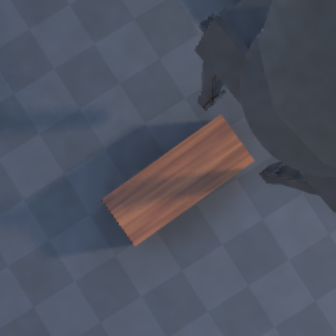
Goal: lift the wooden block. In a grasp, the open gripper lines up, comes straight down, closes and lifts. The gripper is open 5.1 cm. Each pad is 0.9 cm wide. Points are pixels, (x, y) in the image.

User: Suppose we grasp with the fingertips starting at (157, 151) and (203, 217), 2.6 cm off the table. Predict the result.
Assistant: It's held firmly, and lifts cleanly.
